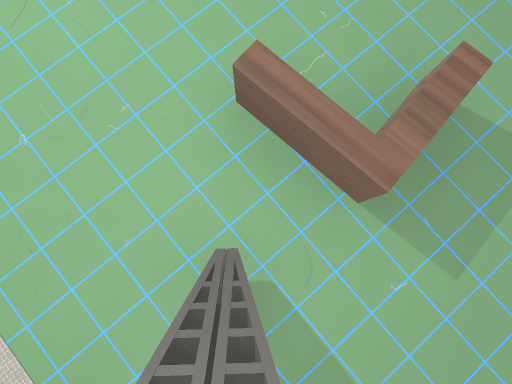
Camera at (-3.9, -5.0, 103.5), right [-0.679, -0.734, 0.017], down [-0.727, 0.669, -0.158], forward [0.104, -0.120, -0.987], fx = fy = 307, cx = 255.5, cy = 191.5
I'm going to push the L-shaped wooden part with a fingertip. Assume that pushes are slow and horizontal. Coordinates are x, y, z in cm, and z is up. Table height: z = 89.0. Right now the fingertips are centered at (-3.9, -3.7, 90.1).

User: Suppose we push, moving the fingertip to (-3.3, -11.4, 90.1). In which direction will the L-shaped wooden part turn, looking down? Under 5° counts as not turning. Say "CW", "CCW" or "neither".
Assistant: neither

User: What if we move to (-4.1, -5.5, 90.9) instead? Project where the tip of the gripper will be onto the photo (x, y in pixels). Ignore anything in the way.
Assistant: (261, 236)
